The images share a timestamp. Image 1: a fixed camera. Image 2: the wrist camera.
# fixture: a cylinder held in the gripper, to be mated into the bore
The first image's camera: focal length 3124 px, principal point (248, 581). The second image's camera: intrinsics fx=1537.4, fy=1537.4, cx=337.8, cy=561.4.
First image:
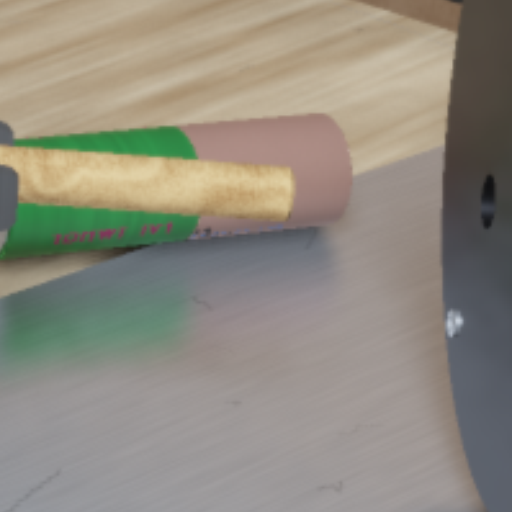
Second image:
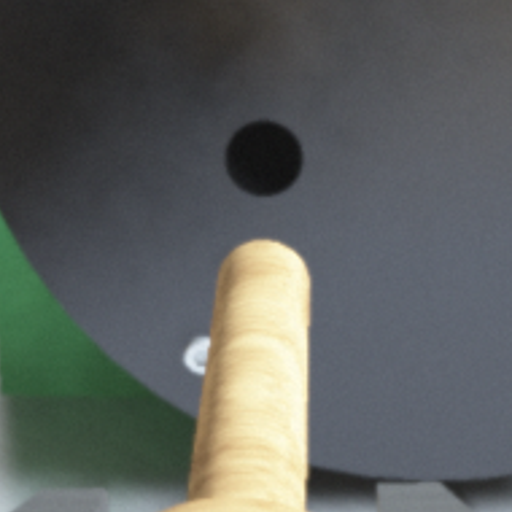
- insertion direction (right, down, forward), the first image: [0.98, 0.02, 0.19]
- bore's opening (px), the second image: (264, 159)
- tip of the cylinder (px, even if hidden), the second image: (263, 281)
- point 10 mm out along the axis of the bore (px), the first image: (425, 199)
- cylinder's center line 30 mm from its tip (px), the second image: (250, 440)
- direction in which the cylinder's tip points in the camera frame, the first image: [0.99, 0.05, 0.14]
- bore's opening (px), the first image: (488, 202)
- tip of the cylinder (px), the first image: (290, 194)
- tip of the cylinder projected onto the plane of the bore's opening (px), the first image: (486, 203)
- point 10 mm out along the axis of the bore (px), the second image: (267, 192)
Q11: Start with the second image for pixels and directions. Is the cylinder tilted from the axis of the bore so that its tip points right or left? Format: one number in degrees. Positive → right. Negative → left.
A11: 4
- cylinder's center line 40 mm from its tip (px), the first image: (31, 175)
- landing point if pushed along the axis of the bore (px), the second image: (254, 165)
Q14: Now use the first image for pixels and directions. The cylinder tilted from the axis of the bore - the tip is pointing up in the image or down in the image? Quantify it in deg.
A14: down, 1°
